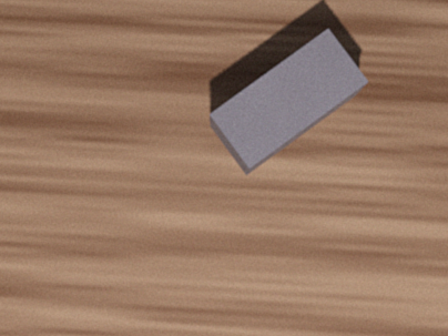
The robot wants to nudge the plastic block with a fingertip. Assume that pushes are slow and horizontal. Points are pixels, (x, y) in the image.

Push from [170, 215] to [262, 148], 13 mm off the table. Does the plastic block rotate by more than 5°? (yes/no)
yes
